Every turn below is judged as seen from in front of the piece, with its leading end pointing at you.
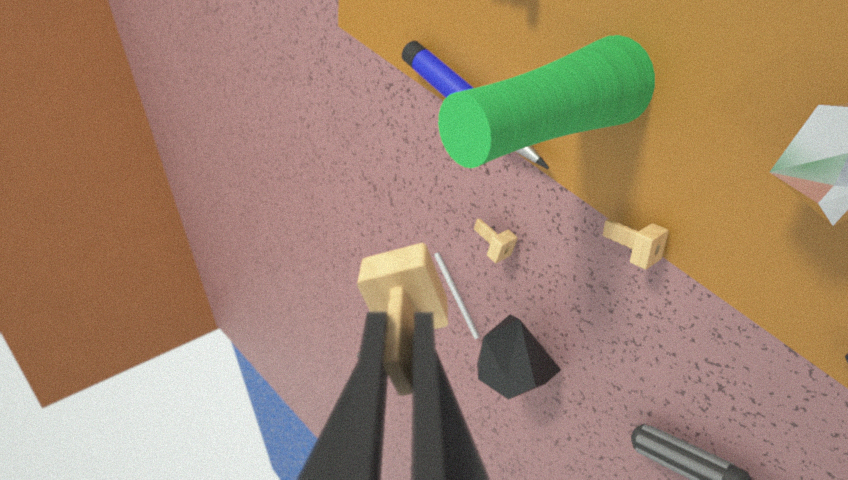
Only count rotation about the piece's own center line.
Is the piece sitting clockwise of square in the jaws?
yes

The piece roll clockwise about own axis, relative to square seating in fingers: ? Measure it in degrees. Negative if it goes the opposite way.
+19
